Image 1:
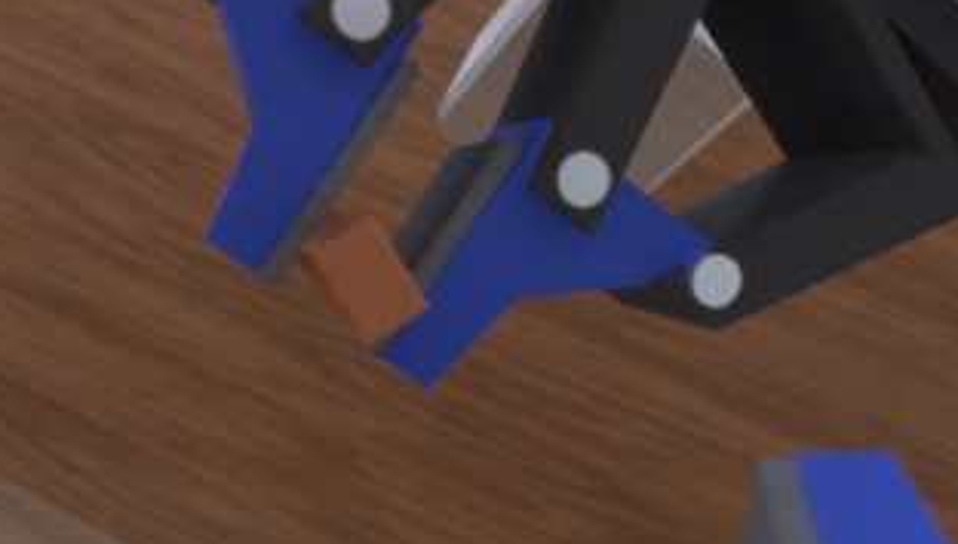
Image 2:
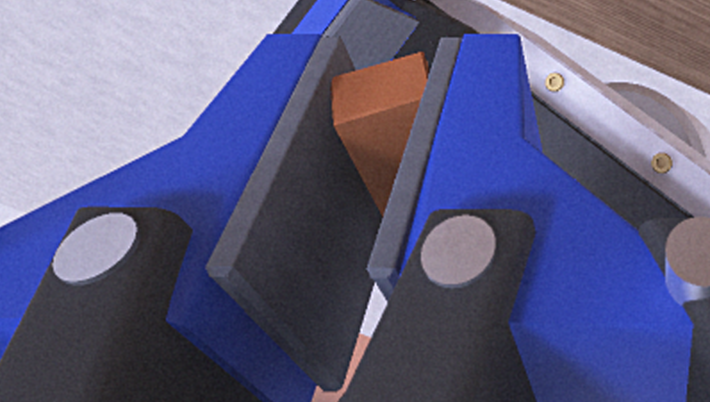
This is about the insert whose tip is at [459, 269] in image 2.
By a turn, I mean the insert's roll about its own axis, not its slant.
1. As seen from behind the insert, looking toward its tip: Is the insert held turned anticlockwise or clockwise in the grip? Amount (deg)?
Anticlockwise, 23°
